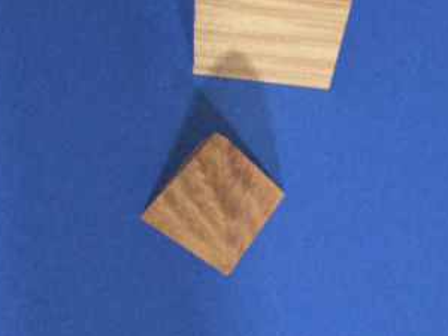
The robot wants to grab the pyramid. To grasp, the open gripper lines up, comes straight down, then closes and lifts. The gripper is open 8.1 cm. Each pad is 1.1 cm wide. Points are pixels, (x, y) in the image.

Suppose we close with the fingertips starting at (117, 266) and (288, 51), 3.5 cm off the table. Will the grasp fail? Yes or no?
No
